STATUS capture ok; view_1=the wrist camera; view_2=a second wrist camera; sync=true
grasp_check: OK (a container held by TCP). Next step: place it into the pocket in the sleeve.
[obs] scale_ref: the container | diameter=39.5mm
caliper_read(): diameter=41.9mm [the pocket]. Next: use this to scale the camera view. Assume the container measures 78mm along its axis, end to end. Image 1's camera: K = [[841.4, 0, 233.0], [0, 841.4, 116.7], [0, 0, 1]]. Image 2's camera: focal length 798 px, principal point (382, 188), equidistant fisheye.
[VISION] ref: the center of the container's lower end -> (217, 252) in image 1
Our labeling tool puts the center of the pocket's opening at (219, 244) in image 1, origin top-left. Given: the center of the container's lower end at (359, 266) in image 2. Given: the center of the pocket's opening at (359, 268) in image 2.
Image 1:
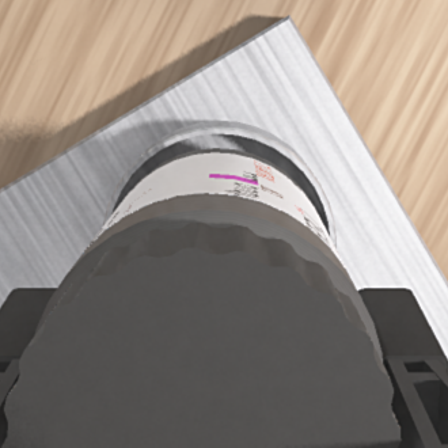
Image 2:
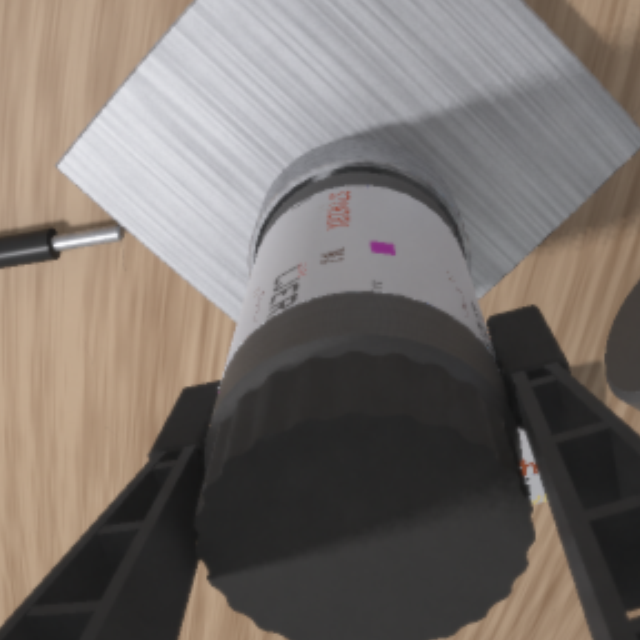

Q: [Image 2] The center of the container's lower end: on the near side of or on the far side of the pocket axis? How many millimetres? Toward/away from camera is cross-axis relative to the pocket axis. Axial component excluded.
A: Near side, 1.1 mm

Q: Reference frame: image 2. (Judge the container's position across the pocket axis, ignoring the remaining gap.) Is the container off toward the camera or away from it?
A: toward
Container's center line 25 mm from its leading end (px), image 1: (214, 289)
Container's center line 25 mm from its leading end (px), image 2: (360, 327)
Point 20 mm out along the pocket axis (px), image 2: (360, 314)
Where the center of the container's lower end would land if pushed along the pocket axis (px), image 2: (359, 262)
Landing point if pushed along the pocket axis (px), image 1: (217, 250)
